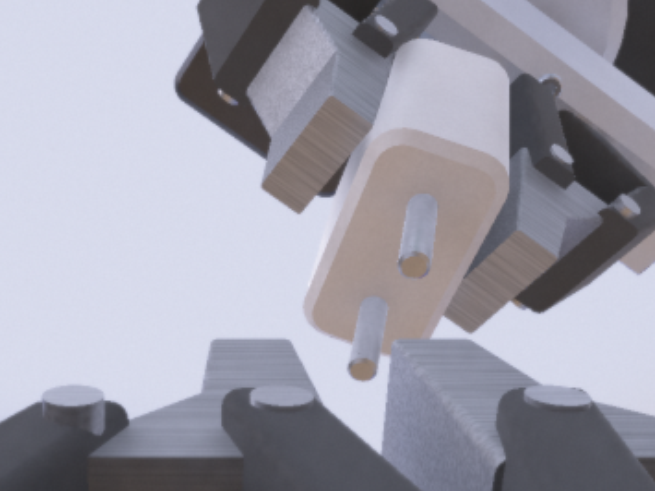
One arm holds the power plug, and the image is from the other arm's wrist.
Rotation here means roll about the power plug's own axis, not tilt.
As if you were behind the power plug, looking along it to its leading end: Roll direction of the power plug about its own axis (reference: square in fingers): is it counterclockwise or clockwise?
clockwise
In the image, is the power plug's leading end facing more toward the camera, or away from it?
toward
